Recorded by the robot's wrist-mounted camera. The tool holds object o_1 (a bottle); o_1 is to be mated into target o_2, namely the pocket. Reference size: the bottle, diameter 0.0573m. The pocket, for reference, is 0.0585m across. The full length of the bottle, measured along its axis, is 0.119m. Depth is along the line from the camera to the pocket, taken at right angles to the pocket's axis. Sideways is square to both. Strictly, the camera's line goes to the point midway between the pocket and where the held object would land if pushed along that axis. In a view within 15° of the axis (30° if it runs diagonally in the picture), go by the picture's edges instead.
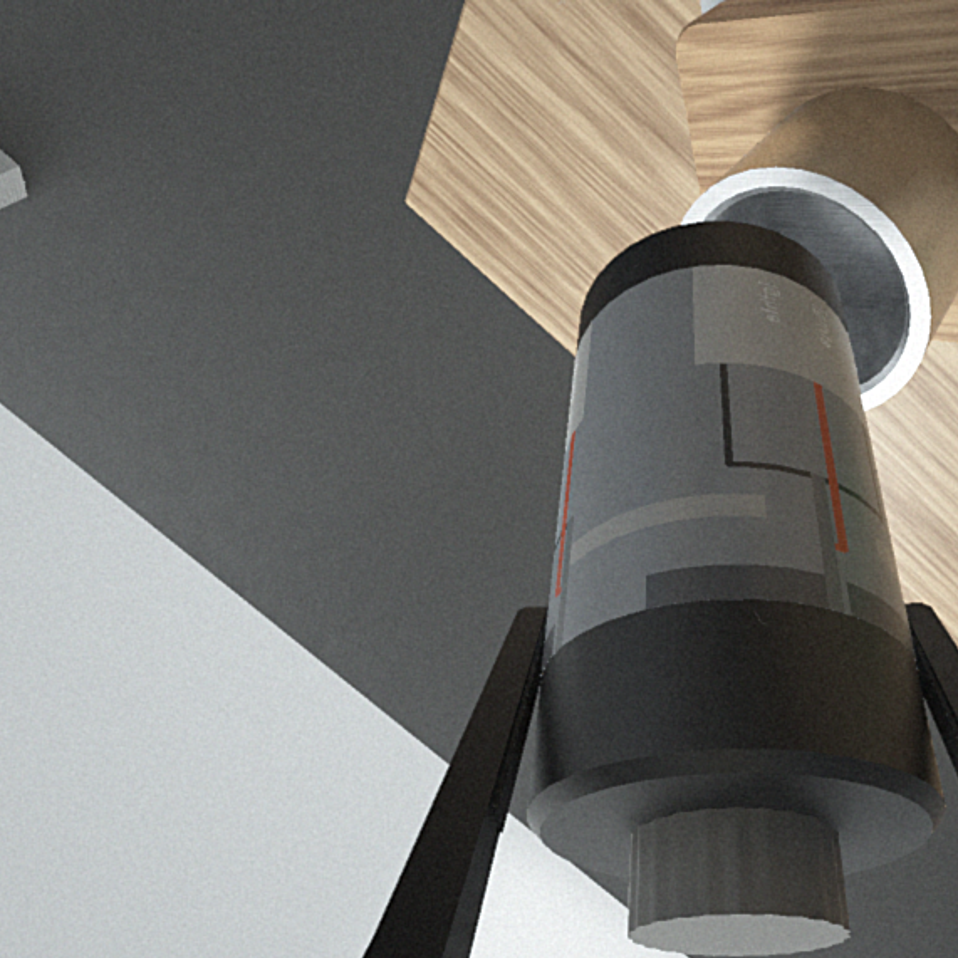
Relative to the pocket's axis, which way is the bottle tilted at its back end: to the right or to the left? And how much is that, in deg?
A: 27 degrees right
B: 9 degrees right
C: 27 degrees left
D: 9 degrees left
A
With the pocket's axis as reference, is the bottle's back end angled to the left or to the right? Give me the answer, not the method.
Right
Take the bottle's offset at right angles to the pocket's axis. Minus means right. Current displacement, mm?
11 mm
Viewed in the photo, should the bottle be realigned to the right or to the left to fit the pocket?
Right
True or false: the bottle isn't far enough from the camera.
True
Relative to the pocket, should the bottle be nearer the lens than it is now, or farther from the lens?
Farther
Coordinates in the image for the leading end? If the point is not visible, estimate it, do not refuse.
[710, 331]
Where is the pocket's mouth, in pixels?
[791, 305]
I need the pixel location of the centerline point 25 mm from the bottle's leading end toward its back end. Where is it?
[714, 413]
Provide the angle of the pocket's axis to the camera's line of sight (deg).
39 degrees
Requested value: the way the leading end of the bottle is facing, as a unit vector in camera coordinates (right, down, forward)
[0.00, -0.79, 0.61]
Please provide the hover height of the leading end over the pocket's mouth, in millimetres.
38 mm
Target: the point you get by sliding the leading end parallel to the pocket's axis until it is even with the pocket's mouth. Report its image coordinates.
[781, 249]
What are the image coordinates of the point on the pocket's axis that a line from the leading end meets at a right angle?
[725, 389]
